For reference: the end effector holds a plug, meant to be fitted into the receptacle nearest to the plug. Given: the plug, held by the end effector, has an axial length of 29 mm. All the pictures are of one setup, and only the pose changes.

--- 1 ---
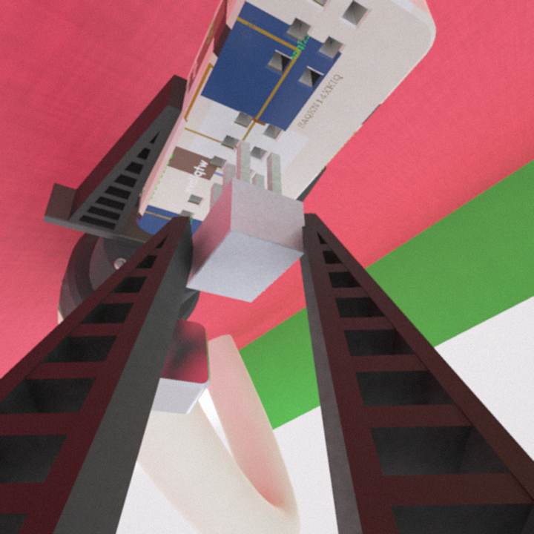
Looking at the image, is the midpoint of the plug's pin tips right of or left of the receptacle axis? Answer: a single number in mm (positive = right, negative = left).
0

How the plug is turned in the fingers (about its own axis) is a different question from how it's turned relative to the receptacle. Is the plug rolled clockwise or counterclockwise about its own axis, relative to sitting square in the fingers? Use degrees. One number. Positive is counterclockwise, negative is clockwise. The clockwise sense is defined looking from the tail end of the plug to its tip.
-30

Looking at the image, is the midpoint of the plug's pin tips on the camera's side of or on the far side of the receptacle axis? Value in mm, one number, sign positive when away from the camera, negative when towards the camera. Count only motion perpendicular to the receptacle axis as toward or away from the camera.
0

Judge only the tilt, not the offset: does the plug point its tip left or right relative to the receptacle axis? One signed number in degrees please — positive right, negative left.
0
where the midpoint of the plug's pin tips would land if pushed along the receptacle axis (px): [244, 148]
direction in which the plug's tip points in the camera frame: [-0.02, -0.85, 0.53]

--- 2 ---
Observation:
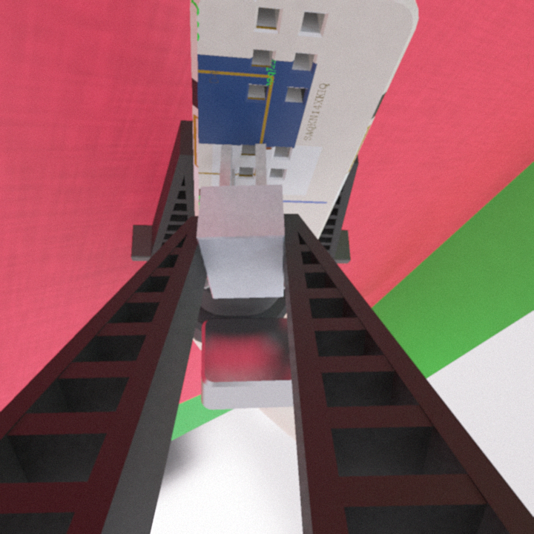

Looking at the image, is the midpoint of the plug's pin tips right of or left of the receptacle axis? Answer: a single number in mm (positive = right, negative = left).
-4

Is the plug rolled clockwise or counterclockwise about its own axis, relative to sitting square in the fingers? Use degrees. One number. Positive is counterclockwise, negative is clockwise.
0

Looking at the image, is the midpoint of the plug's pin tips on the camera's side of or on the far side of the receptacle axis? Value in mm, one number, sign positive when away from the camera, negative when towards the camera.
-2

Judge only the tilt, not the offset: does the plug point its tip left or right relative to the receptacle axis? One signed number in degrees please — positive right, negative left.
2
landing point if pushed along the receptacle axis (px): [245, 168]
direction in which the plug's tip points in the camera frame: [-0.02, -0.85, 0.53]
